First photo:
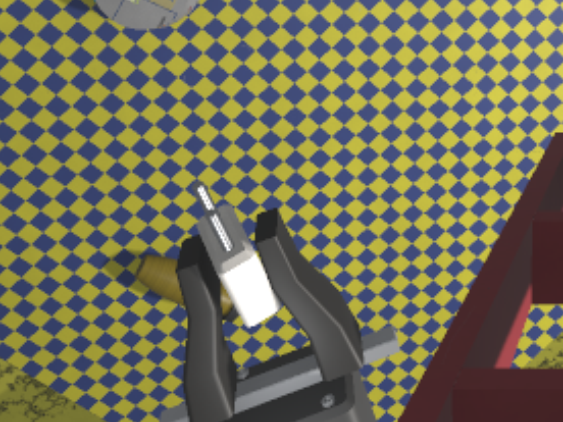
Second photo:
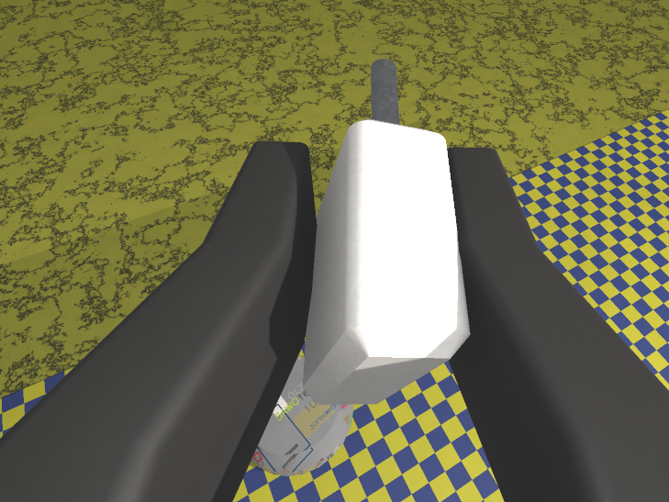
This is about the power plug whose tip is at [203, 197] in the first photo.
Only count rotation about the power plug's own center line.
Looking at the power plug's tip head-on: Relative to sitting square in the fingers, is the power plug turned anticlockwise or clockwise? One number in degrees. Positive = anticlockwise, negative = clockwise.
15.2
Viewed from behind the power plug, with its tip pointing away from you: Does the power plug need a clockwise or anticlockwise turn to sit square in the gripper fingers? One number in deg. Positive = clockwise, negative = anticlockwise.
-15.2
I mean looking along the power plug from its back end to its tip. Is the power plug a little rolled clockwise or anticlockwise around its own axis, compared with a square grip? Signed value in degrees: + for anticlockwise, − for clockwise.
-15.2
